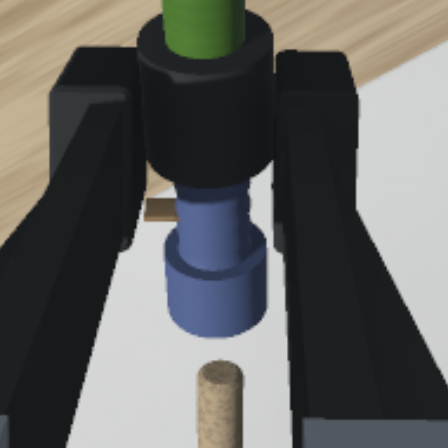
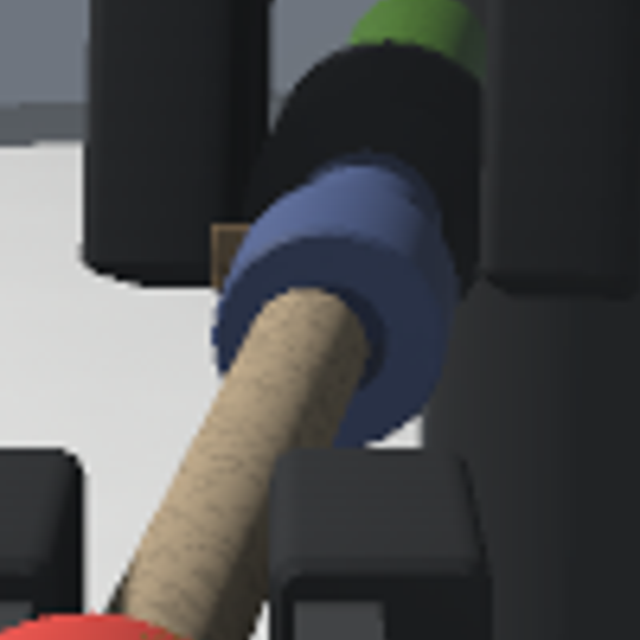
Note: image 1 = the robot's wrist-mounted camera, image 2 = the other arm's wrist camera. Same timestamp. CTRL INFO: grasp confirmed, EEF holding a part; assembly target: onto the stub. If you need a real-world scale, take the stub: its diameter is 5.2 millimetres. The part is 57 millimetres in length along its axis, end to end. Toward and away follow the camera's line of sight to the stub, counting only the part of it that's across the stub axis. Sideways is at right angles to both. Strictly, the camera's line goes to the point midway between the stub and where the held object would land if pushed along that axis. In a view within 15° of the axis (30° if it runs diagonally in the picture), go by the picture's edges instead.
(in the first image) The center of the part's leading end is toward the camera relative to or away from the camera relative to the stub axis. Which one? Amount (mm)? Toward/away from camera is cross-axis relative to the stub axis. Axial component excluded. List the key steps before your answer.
The first image: leading end at (218, 305), stub at (220, 372)
The second image: leading end at (327, 342), stub at (310, 341)
Let g be the gap along the axis, d the offset away from the first image's camera, and s the offset to the right in the first image
s ≈ -0.3 mm
In the first image it looks 7.3 mm out along the axis: 0.7 g + 0.71 d = 7.3
In the second image it looks 0.3 mm out along the axis: 0.33 g - 0.87 d + 0.37 s = 0.3
Solving: g = 7.9 mm, d = 2.5 mm
Answer: Away, 2.5 mm

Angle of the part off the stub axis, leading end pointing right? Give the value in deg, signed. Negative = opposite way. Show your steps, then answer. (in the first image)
Leading end at (218, 305)
30 mm back along its center line: (207, 78)
If it were straight, that would be at (218, 78)
The difference has a component of 11.4 px left
At about 10.22 px/mm, that's 11.4 / 10.22 = 1.1 mm
Its tail end leans asin(1.1 / 30) = 2° that way, so its leading end points right
Answer: 2

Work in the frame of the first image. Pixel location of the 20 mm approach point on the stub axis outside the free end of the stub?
(220, 235)

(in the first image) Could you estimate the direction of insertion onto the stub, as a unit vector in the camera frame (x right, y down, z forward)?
[-0.03, 0.83, 0.56]

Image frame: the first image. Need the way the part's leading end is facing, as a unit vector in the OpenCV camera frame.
[0.00, 0.83, 0.56]

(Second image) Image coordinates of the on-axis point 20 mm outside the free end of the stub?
(366, 221)

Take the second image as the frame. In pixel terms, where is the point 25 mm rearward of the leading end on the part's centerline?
(373, 201)

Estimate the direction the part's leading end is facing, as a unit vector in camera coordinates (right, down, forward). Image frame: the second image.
[-0.11, 0.35, -0.93]

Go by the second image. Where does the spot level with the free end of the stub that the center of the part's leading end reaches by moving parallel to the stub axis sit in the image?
(304, 394)

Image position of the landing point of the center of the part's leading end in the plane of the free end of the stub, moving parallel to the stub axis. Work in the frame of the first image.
(218, 356)

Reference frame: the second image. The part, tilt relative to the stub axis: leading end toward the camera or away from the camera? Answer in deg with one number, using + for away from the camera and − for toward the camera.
-1

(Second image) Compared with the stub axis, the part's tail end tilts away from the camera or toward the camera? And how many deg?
Away, 1 degree
